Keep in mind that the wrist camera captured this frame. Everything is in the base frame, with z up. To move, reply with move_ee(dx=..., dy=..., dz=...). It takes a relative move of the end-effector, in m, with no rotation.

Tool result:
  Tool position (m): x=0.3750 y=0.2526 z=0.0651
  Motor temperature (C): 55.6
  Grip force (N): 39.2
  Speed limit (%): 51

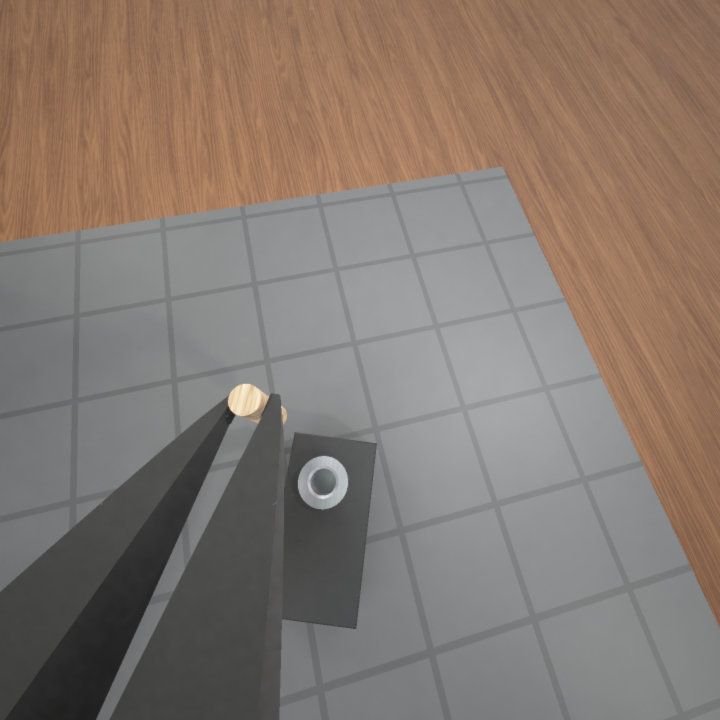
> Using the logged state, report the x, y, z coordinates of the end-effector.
x=0.3750 y=0.2526 z=0.0651
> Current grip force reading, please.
39.2 N
